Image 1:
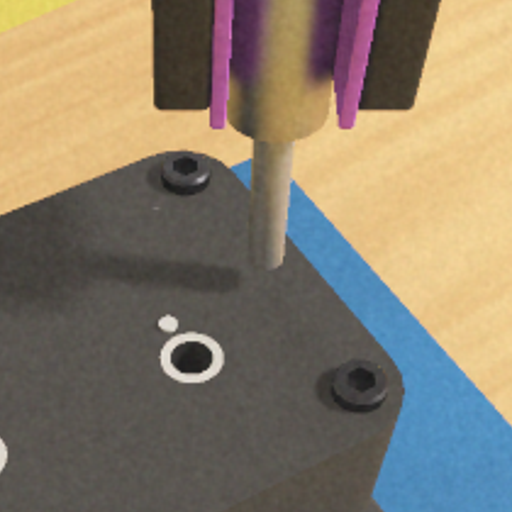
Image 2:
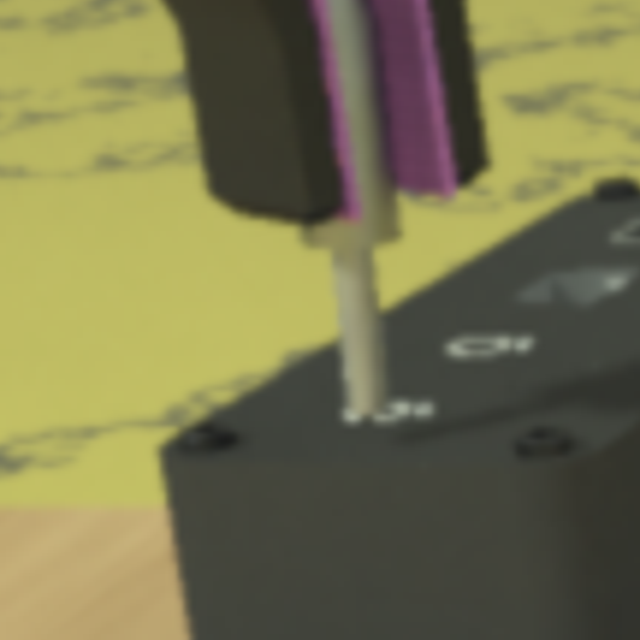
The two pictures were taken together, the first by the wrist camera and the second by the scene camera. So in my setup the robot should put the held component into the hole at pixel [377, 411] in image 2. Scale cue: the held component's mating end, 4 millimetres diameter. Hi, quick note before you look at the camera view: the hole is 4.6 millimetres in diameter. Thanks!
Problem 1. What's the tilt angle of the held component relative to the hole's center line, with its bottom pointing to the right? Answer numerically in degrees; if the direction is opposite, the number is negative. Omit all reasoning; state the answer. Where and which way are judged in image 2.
-2
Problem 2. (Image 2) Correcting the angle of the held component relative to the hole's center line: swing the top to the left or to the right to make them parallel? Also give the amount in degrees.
2° left
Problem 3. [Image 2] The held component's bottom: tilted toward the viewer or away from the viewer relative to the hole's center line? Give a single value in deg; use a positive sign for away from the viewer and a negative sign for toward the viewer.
+2
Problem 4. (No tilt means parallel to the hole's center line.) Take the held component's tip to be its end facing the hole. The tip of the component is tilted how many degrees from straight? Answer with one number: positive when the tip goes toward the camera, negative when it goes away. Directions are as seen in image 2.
-2°
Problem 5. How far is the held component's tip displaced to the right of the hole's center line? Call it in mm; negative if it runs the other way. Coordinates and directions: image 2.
-0.8
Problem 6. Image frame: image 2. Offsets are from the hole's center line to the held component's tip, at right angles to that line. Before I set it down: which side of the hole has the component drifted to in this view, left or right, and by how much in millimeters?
Left, 0.8 millimeters
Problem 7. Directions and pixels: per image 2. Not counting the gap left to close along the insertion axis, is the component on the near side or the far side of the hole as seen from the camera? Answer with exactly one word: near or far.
near
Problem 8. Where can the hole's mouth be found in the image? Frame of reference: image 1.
(191, 357)
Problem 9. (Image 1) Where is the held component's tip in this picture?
(264, 261)
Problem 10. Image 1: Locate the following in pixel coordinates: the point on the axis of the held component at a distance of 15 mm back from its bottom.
(274, 137)
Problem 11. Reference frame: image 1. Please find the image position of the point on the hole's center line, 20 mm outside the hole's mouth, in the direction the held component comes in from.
(194, 208)
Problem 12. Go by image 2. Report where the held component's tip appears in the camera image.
(369, 415)
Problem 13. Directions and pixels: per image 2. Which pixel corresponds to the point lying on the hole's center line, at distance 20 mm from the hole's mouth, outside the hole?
(348, 218)
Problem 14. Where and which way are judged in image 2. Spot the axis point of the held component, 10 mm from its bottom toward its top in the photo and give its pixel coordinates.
(359, 317)
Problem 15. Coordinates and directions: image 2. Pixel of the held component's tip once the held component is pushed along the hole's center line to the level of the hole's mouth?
(374, 446)
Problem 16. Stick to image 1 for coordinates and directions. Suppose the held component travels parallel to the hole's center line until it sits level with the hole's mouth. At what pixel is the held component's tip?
(262, 282)
